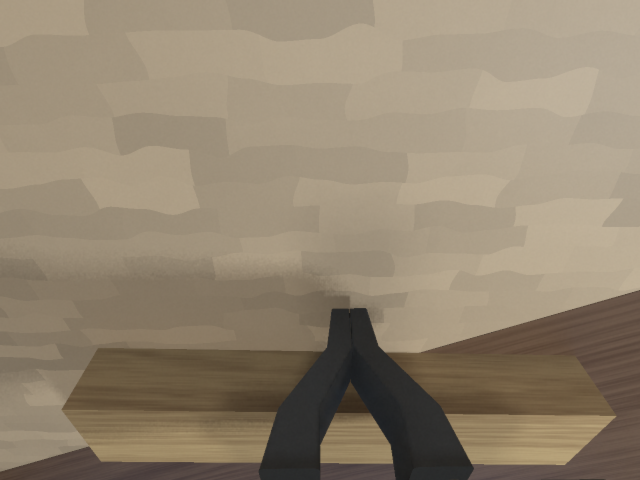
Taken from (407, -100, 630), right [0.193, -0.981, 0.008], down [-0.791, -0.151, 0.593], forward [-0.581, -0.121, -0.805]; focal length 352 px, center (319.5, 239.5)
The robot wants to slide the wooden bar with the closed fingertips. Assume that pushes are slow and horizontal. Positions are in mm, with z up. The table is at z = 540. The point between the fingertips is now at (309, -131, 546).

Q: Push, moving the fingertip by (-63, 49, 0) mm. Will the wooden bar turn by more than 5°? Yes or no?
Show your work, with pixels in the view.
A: The push goes from (348, 328) to (210, 405).
In the view, it goes mostly left.
The center of mass is at (339, 408). Projected to the push's height, it's at (338, 392).
The push's line passes above the center of mass.
Pushing left, above the center of mass, turns it counterclockwise.
Answer: Yes

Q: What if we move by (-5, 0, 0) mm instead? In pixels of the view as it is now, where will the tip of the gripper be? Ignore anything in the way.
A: (344, 337)

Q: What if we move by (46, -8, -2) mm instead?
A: (409, 226)
